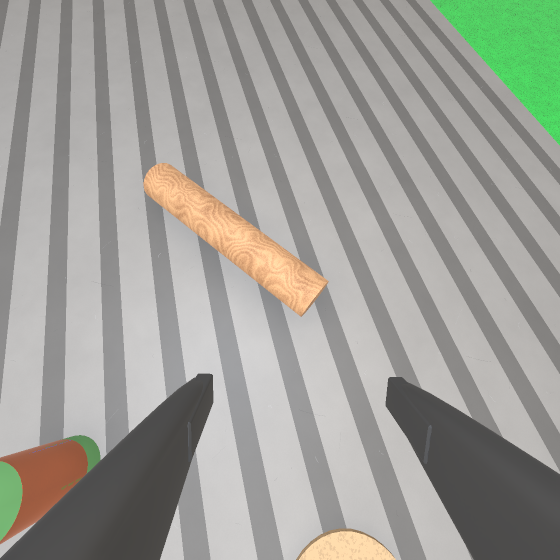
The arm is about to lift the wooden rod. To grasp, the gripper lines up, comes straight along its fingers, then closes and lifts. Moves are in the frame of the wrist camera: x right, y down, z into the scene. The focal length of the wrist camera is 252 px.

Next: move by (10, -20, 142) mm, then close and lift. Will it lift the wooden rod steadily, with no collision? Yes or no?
No
